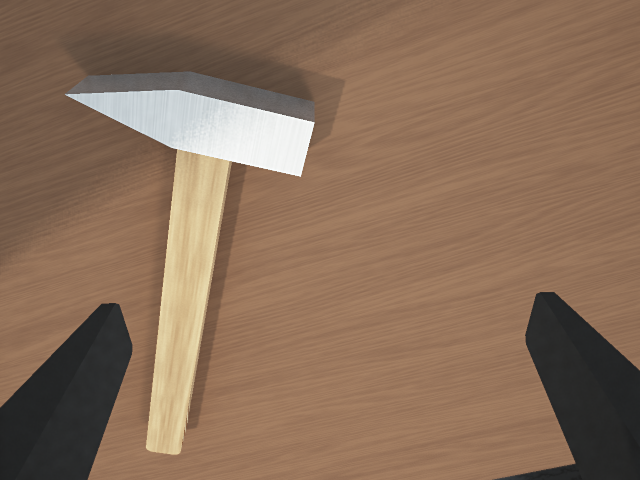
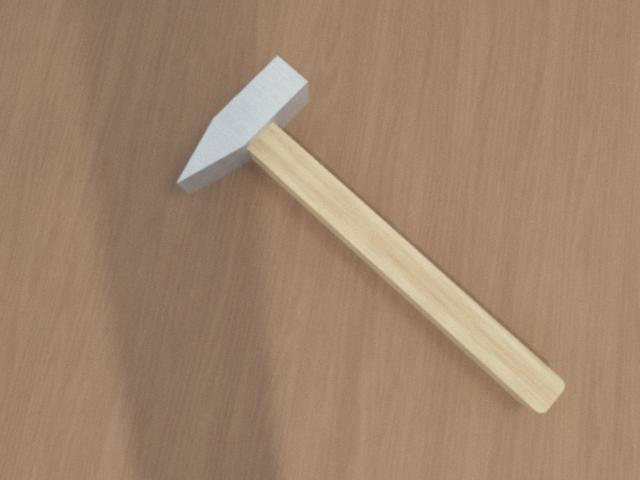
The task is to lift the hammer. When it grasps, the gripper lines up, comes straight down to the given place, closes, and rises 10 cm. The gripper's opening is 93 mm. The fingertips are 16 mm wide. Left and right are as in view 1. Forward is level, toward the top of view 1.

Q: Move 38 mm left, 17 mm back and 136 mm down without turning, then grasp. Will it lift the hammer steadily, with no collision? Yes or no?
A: Yes
